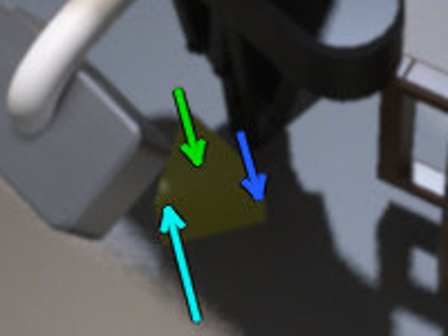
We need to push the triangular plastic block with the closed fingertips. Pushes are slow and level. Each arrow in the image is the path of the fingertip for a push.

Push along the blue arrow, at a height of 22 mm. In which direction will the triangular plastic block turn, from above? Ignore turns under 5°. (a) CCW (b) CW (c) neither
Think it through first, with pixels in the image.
The push goes from [240, 134] to [258, 196].
In the image, it goes mostly down.
The center of mass is at [204, 184]. Projected to the push's height, it's at [203, 177].
The push's line passes right of the center of mass.
Pushing down, right of the center of mass, turns it clockwise.
Answer: b
